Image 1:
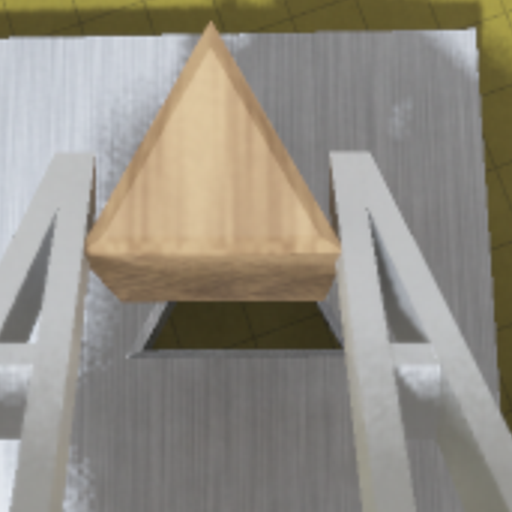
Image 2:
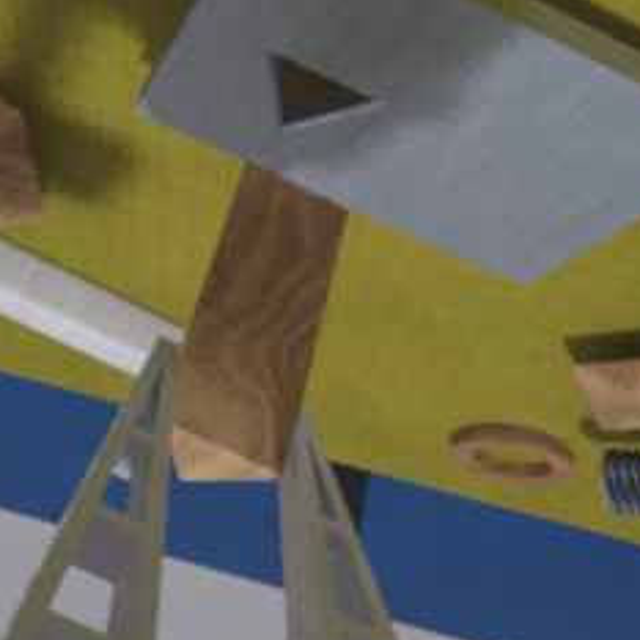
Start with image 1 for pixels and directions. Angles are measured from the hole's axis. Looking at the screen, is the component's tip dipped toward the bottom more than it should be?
No
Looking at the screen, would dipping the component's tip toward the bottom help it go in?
Yes
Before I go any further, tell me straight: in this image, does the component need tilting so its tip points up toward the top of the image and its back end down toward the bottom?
No
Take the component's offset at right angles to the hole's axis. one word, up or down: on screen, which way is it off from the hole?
up
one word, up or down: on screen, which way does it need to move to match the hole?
down
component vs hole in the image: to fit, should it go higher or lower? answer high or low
low
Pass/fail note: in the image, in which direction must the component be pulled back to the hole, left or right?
Right
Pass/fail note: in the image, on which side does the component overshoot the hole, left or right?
Left
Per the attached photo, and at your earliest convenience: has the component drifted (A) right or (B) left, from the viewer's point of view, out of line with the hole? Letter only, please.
B
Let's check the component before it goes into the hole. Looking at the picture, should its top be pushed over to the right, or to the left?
Left
